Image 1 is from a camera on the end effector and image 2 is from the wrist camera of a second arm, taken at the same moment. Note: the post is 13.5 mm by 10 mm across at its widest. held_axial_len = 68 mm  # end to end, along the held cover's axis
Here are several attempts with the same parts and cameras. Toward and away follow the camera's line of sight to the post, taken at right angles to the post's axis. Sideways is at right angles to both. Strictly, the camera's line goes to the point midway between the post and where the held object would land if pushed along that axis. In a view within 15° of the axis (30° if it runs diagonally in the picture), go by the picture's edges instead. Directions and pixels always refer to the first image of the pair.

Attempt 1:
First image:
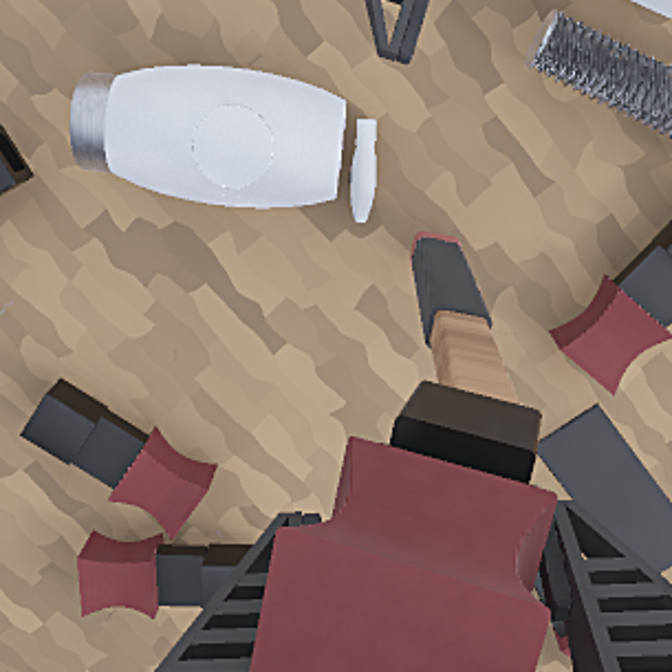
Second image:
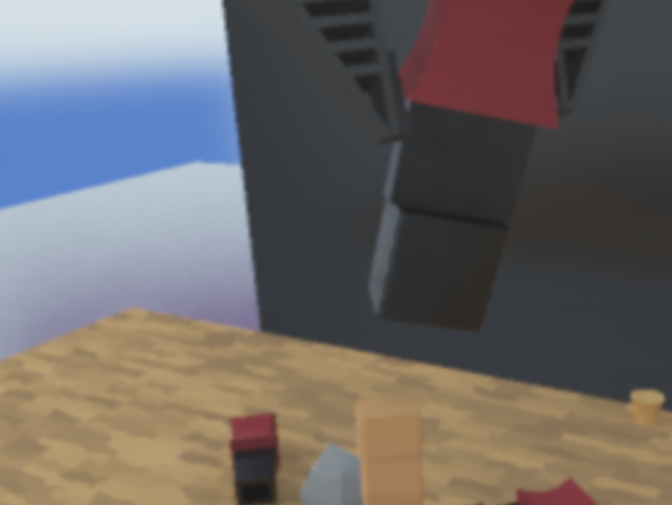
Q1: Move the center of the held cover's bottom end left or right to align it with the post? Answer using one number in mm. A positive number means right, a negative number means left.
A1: +3.7

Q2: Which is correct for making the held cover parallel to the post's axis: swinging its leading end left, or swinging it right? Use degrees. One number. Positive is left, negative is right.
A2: +10

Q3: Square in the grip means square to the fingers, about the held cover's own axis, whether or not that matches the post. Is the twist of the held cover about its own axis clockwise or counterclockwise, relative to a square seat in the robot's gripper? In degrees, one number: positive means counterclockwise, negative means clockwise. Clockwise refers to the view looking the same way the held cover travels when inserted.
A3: -14

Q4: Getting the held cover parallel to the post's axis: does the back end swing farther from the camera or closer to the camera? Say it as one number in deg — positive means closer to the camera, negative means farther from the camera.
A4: -9

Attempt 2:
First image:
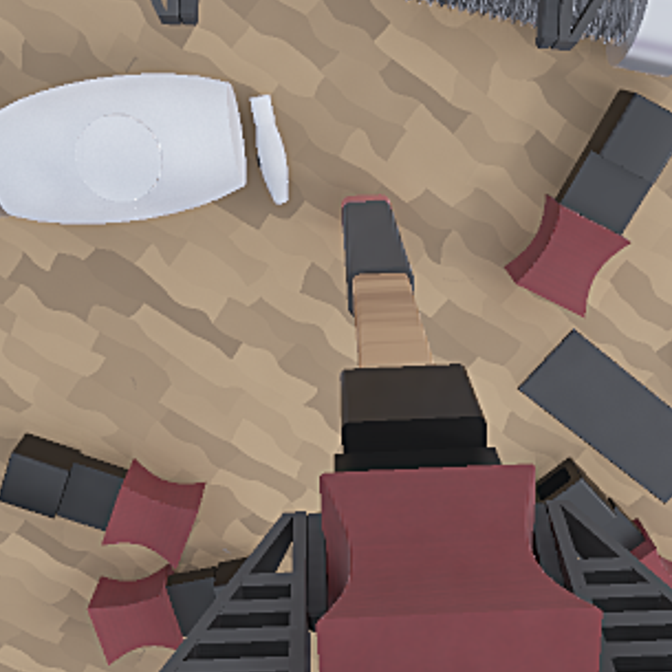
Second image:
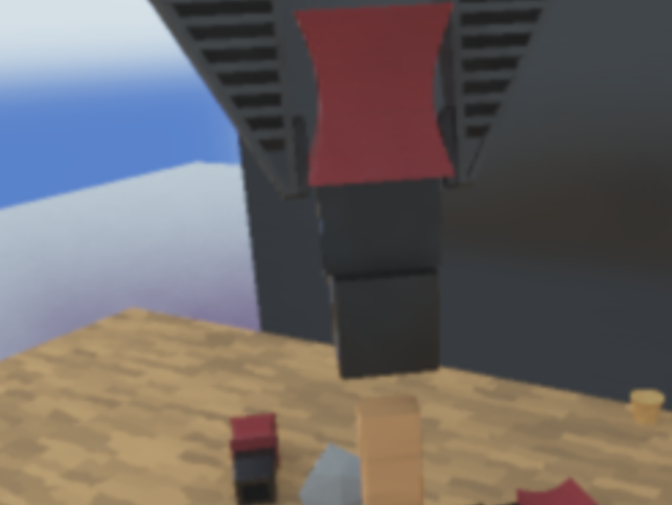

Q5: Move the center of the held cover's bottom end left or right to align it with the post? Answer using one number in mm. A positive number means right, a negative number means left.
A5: 0.0

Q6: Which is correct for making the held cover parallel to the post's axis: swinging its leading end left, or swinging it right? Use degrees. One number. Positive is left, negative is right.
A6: 0

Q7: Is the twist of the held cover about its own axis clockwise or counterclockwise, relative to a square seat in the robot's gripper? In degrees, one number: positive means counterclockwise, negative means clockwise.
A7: 0

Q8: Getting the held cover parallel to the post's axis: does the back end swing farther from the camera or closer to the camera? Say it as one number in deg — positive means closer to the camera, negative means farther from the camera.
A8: 0

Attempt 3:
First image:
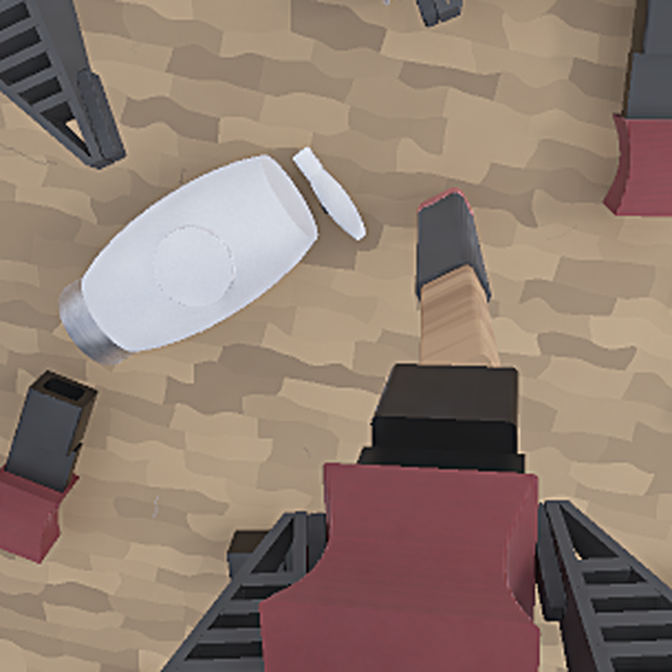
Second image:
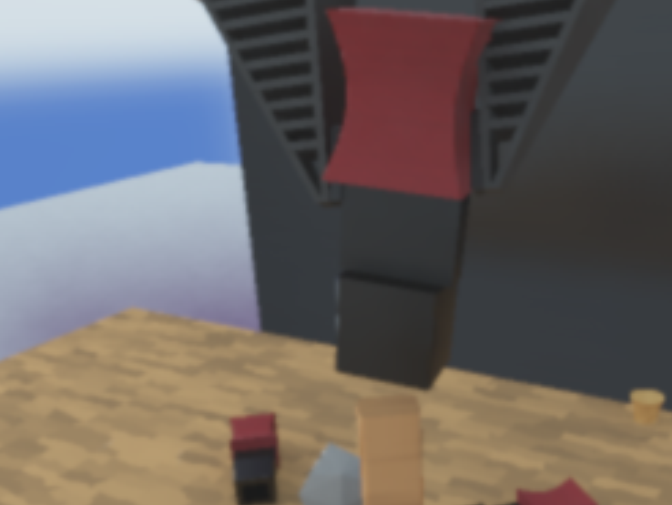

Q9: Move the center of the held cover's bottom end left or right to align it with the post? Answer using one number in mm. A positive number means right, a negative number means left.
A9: +1.7

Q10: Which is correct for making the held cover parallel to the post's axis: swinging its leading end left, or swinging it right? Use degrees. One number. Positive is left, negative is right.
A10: +6

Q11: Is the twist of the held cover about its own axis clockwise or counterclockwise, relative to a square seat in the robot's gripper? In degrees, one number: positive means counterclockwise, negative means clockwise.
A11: 0

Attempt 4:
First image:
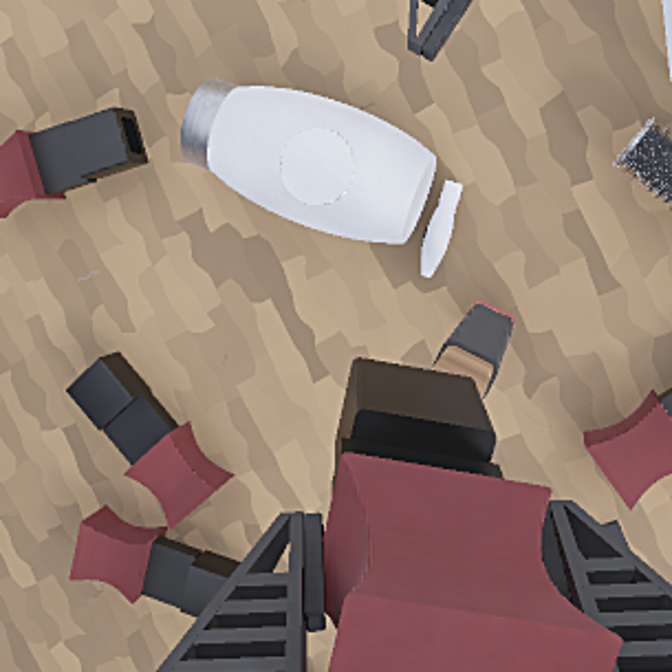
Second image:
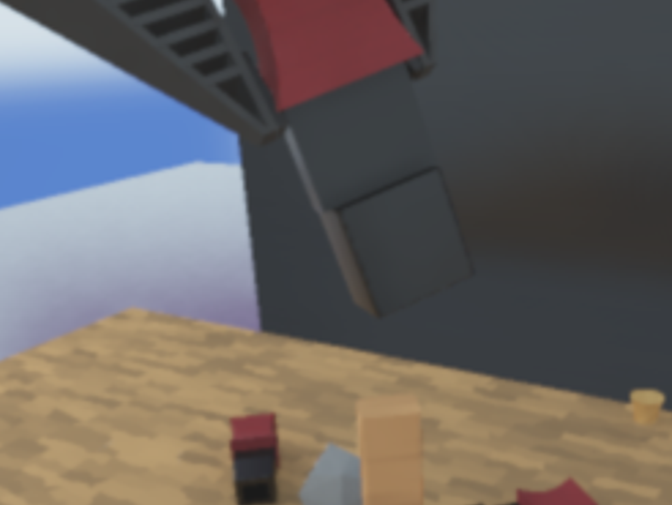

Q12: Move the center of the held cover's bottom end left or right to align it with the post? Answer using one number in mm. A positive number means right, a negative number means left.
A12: +1.6

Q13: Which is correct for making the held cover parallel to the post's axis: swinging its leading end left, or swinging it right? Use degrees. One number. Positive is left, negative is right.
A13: -14

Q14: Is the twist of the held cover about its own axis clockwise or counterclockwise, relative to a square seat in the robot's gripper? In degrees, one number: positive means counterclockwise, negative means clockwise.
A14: -14

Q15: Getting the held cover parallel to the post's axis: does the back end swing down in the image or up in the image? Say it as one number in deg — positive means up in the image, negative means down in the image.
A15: +11

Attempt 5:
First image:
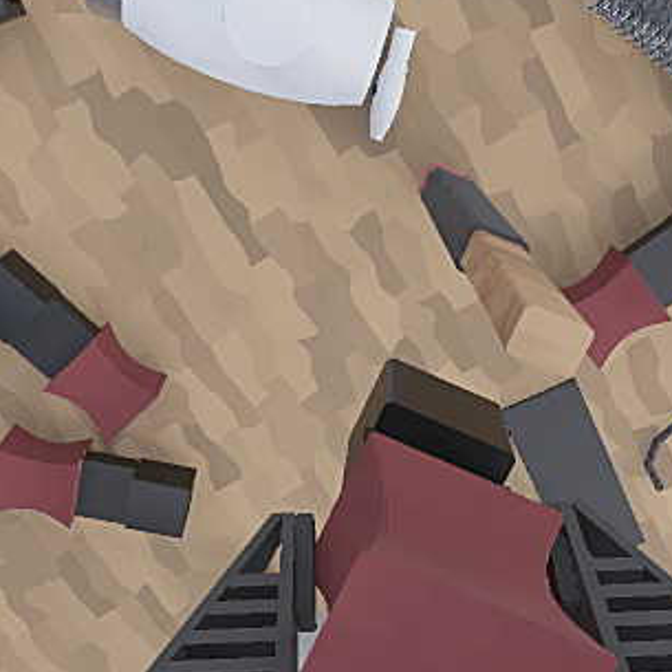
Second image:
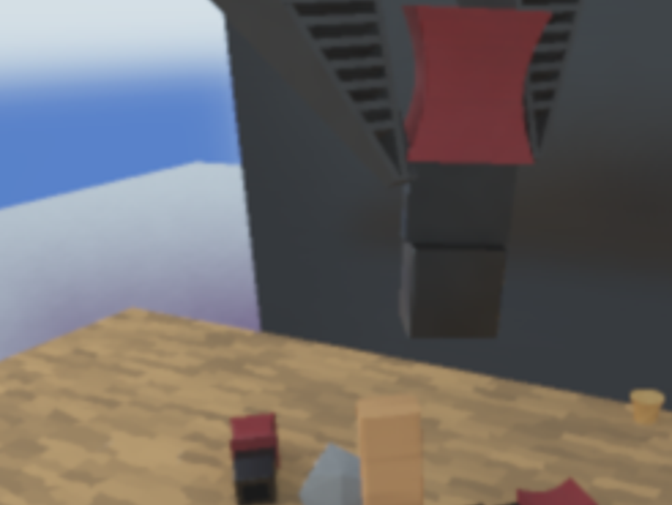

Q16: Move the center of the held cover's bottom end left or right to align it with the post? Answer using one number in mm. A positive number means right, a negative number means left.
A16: +25.4

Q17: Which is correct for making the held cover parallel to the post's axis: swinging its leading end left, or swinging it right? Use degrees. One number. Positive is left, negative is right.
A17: +3

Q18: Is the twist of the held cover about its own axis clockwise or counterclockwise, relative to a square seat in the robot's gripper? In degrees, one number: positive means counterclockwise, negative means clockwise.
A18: -26

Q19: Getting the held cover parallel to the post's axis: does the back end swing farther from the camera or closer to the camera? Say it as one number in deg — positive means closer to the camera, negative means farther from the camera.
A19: -4

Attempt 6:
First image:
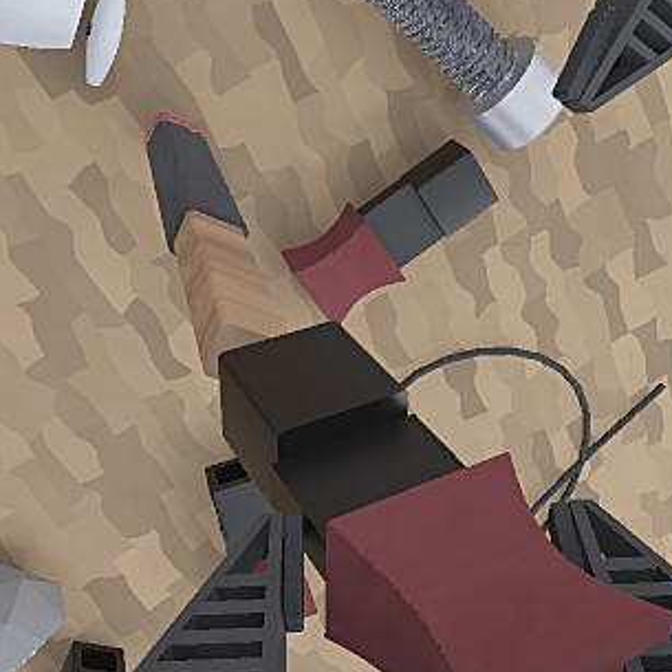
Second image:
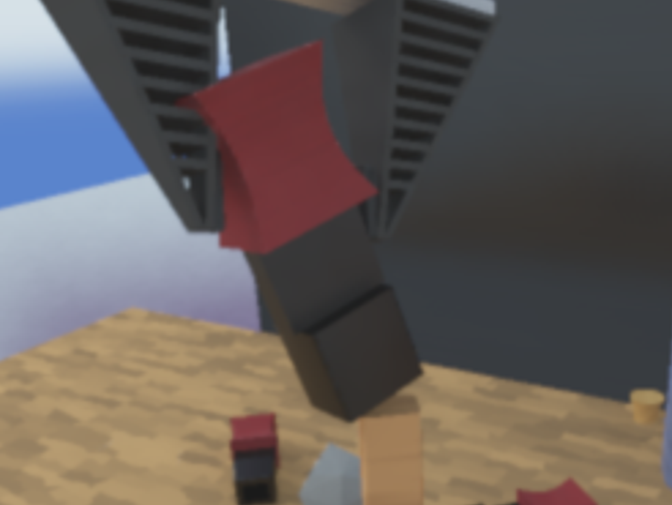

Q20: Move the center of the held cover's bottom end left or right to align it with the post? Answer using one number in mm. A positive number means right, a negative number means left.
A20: -3.5

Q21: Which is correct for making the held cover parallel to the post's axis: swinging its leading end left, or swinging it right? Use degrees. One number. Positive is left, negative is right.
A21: -13

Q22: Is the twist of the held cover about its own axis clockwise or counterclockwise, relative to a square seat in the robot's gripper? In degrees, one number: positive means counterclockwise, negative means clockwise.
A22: -4

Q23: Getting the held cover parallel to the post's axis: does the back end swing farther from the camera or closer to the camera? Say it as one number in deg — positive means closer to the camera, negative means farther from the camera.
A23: +12
